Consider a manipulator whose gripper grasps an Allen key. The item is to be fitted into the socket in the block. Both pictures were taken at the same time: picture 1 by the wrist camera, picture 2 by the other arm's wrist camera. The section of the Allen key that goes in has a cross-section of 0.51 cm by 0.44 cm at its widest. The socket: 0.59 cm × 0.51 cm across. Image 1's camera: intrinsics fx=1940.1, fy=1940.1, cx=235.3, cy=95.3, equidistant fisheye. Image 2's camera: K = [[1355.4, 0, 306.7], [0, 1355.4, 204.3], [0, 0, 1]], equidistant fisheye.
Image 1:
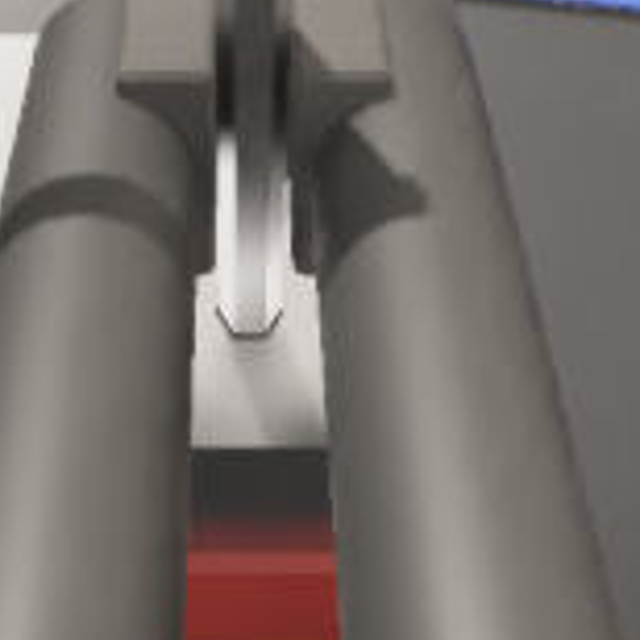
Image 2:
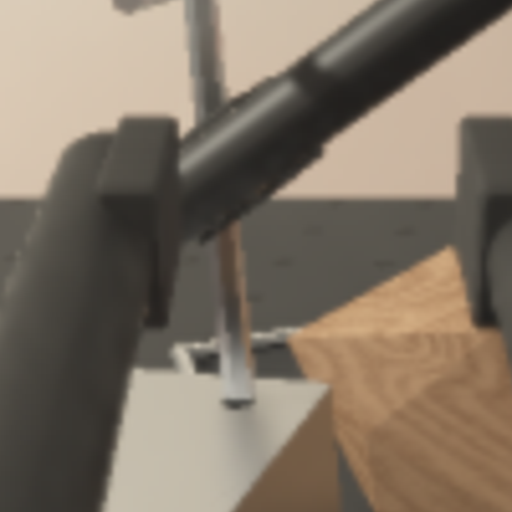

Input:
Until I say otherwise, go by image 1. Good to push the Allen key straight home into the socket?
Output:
Yes. It's lined up and straight, so guide it straight in.
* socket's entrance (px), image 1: (249, 312)
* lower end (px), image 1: (249, 310)
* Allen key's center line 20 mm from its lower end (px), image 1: (251, 199)
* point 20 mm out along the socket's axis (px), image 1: (251, 202)
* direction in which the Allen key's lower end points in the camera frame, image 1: [0.00, 0.51, 0.86]
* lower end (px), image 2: (240, 395)
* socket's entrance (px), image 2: (238, 401)
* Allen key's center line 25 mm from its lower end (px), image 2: (224, 243)
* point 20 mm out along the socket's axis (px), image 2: (226, 281)
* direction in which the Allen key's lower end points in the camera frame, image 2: [0.08, 0.96, 0.28]
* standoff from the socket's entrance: 1.1 mm
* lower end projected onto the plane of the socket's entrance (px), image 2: (240, 402)
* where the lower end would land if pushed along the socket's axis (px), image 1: (249, 316)
